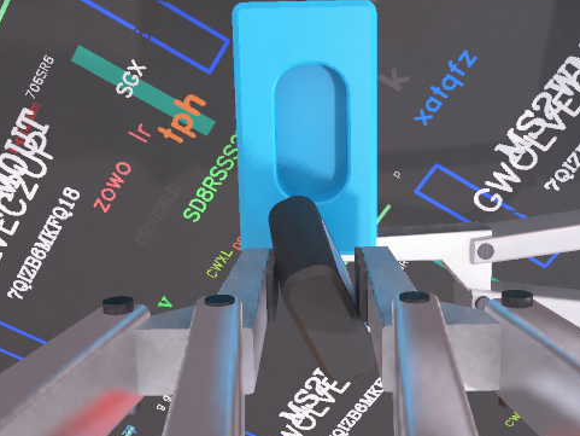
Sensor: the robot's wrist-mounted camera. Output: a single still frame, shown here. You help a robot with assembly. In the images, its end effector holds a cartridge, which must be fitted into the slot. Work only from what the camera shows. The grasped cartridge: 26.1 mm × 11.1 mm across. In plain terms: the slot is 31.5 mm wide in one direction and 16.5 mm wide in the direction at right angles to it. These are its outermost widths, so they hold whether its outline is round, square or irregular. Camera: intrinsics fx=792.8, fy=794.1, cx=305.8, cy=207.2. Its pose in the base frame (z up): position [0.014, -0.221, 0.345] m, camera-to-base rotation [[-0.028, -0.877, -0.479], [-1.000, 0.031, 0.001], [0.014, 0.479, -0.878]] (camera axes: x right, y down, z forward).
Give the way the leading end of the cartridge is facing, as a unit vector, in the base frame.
[-0.09, 0.10, -0.99]
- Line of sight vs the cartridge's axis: 27°
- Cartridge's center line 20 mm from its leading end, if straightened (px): (307, 271)
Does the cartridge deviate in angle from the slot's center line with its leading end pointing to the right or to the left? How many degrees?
7° left
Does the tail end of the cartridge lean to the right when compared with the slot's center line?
Yes
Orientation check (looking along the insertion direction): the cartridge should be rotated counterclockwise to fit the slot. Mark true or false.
False
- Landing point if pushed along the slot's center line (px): (308, 237)
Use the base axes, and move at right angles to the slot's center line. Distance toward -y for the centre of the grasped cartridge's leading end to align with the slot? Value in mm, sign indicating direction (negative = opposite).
1.3
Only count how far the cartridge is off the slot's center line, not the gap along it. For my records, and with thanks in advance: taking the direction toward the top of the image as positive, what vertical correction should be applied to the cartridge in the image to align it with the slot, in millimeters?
+23.9 mm
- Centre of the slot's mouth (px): (311, 134)
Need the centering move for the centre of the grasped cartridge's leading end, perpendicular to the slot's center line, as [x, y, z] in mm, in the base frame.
[22.9, -1.3, -6.7]
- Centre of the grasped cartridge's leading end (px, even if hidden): (308, 245)
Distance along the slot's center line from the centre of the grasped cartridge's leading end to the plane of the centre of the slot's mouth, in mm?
Hard to tell when looking along the axis: probably 0 to 11 mm. A look from the side would help.
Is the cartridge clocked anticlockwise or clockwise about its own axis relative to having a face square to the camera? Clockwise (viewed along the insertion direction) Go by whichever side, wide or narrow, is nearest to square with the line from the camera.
Anticlockwise
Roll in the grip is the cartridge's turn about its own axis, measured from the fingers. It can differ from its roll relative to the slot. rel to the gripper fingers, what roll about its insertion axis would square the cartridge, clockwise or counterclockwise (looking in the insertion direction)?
clockwise
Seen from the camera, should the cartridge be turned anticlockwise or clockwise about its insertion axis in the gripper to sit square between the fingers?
Clockwise
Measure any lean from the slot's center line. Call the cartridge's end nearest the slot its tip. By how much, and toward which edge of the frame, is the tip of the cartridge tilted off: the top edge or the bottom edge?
11° toward the top edge
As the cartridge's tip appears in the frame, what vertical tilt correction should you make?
Tip tilted down
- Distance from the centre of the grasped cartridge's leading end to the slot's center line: 23.9 mm
